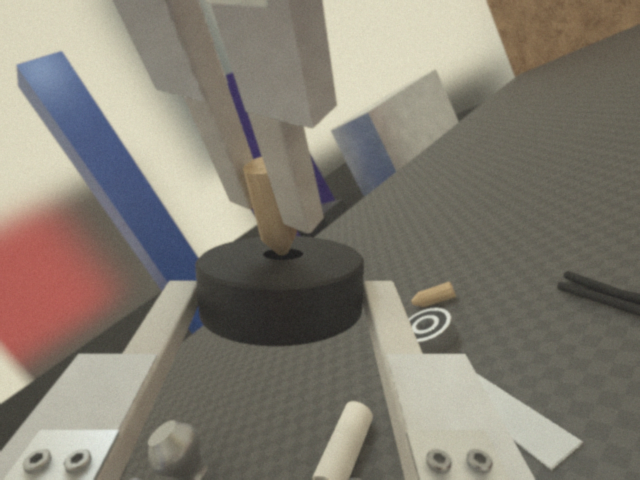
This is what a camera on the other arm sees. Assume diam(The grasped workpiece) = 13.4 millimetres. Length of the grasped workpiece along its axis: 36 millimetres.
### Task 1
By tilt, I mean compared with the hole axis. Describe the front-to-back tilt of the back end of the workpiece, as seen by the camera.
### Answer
Leaning toward the camera

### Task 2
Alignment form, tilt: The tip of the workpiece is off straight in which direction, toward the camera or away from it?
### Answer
The tip is off straight by 19° away from the camera.

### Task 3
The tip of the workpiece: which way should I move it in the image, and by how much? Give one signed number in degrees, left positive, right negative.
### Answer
9°
